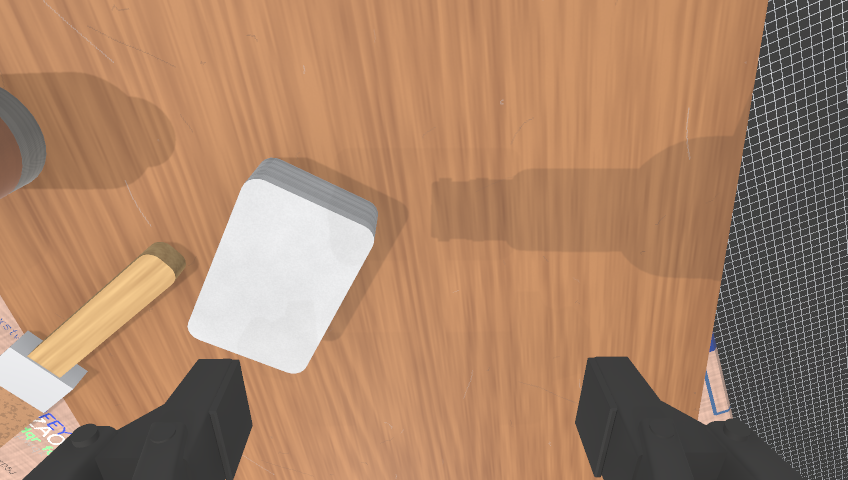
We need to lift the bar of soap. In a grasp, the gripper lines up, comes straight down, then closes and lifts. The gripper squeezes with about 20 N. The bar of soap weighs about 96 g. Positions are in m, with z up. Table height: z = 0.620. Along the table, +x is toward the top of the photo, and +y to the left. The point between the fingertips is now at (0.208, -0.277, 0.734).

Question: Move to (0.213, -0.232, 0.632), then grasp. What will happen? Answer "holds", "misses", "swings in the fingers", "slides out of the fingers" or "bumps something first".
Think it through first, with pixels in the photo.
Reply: Open fingertips: (207, 209) and (407, 209)
Their height above the table: 0.012 m
Way in: clear.
The fingers overlap it by 0.013 m from their tips.
Width at the pads: 0.063 m
Once gripped, the pads press on it about 15° from head-on.
Weight: about 96 g
Center of mass: (283, 270), 0.031 m horizontally from the middle of where it's gripped
The pads can hold that.
Answer: holds

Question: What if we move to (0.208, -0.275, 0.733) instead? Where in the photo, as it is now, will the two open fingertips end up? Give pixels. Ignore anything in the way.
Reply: (239, 390) and (571, 388)

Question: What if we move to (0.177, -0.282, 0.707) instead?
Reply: (301, 406) and (558, 404)

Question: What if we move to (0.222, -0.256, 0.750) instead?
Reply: (110, 403) and (511, 400)

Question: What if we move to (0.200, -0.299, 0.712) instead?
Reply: (347, 361) and (629, 360)
